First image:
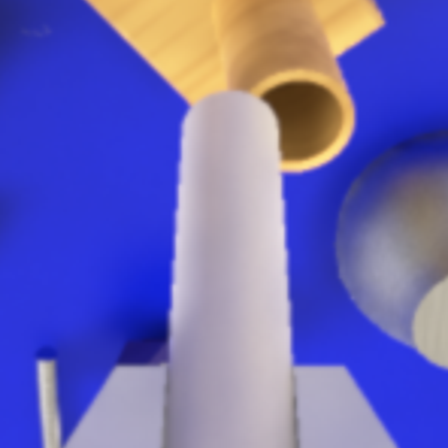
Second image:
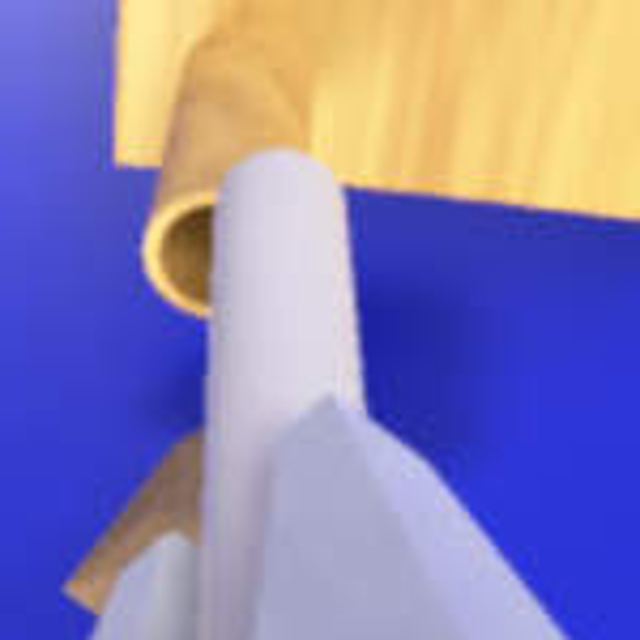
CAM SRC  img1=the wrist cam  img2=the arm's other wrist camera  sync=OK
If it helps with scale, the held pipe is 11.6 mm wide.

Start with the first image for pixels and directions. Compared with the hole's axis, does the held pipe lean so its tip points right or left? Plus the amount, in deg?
Right, 6°

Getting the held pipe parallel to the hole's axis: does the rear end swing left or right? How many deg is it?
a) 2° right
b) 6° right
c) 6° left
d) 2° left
b
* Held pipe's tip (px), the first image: (230,130)
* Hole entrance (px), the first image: (295,122)
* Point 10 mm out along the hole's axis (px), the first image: (308,166)
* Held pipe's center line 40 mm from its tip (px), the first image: (230,356)
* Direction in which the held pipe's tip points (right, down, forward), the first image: [0.00, -0.72, 0.69]
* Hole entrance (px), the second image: (223,257)
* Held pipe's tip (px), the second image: (279,207)
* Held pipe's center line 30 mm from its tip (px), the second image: (285,407)
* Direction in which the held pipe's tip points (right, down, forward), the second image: [-0.03, -0.63, 0.78]
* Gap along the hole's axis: 1 mm
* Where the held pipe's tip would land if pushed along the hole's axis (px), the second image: (280,202)
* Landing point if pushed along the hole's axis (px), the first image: (229,127)

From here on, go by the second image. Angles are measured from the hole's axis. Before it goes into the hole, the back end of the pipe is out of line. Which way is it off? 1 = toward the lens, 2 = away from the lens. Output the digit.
1

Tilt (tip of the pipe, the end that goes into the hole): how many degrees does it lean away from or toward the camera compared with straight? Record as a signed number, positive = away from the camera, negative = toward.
5°
